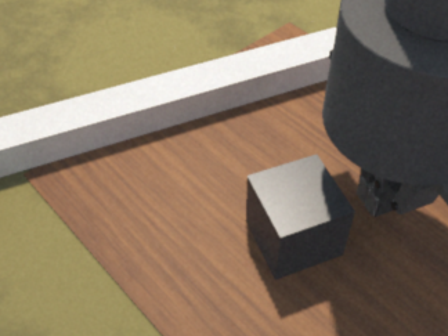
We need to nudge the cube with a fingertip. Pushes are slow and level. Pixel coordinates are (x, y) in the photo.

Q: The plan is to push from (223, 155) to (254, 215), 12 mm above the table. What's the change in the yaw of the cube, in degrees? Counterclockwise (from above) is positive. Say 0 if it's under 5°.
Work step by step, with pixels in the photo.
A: In the photo, it goes mostly down.
The center of mass is at (296, 216). Projected to the push's height, it's at (295, 224).
The push's line passes left of the center of mass.
Pushing down, left of the center of mass, turns it counterclockwise.
Answer: 42
